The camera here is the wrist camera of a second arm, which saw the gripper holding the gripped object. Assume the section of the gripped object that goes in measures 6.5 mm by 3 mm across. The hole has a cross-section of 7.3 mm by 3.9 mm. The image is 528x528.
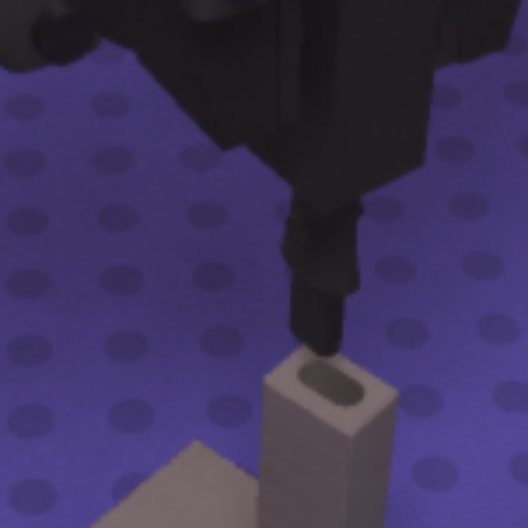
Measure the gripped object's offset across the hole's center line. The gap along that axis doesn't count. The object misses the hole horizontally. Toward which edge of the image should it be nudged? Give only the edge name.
right
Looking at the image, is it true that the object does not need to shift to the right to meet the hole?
No
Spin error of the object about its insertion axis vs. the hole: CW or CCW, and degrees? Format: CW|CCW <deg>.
CW 11
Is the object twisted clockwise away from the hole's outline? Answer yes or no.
Yes
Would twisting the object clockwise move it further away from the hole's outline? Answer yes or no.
Yes
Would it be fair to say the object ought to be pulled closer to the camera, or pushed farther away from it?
pulled
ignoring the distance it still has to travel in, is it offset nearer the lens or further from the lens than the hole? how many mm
further from the lens, 4.2 mm
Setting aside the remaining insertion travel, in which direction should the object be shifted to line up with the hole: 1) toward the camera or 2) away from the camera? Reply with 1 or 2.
1
